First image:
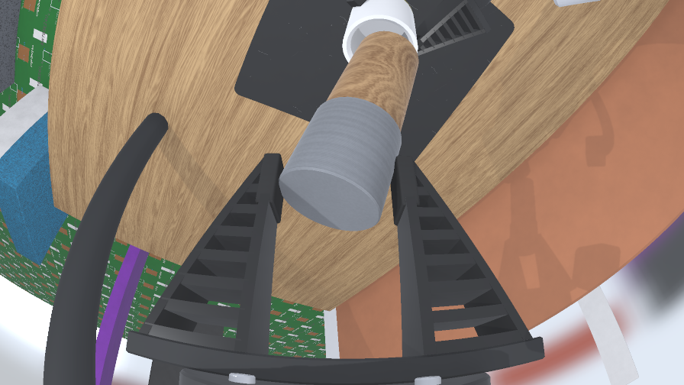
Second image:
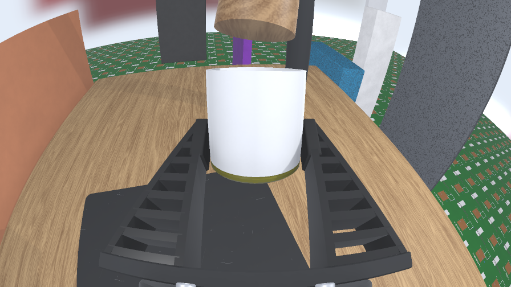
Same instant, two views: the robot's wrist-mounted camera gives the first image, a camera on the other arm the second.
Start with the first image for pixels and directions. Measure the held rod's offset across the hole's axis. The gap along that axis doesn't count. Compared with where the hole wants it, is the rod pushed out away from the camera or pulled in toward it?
Pulled in

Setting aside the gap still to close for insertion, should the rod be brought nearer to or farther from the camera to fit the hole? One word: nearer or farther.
farther

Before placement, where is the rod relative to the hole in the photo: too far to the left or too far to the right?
It's too far to the right.

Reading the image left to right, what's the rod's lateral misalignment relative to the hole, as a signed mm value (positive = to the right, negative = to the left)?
+4 mm

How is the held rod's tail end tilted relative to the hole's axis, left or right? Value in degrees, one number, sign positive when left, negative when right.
10.6

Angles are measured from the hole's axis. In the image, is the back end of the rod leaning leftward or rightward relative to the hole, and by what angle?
Leftward, 10.6°
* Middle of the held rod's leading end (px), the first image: (387, 58)
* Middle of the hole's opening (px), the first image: (380, 48)
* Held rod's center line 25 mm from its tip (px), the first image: (375, 87)
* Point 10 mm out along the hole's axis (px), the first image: (379, 57)
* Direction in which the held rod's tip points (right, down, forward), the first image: [0.31, -0.80, 0.51]
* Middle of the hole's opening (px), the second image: (256, 68)
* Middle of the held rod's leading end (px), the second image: (254, 31)
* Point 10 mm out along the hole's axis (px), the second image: (256, 44)
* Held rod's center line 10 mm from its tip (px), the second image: (257, 7)
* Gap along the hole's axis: 14 mm
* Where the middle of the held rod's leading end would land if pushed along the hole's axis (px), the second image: (254, 69)
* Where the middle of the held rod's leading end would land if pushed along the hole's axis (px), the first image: (388, 44)
